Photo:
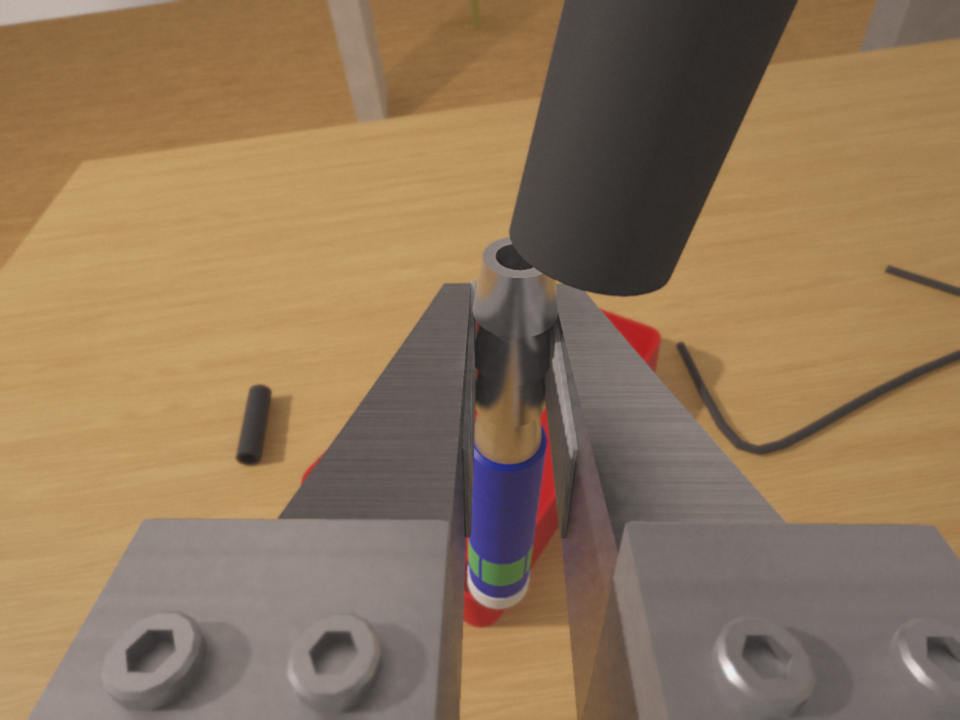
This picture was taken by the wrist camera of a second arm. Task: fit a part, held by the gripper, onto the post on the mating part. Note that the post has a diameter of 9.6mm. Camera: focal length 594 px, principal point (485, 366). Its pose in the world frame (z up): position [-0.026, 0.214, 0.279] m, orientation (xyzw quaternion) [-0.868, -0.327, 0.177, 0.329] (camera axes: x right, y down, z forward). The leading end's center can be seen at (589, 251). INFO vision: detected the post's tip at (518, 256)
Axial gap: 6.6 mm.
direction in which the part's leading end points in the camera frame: [-0.19, 0.75, 0.63]
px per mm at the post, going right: 9.6
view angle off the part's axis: 64.1 deg
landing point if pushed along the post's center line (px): (579, 310)
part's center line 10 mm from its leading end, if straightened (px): (607, 136)
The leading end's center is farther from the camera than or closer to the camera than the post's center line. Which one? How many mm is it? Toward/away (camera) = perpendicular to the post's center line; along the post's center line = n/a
7.9 mm closer
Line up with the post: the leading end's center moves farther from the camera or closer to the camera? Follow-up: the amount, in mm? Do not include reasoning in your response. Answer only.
7.9 mm farther
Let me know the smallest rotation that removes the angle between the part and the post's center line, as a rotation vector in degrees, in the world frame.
[11, -4, 0]
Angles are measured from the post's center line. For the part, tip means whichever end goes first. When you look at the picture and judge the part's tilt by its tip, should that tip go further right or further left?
The tip should go further right.
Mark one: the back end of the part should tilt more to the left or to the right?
left
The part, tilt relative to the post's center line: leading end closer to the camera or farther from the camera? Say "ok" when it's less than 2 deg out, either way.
closer
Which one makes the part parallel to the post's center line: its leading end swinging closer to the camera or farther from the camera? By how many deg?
6.2 deg farther
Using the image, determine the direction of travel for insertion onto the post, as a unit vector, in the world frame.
[-0.06, -0.09, -0.99]
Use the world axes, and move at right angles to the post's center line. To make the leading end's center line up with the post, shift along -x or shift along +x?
-x
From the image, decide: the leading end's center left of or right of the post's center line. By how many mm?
6.5 mm right
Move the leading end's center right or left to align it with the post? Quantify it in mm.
6.5 mm left
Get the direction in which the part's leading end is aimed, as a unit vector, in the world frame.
[-0.13, -0.27, -0.95]
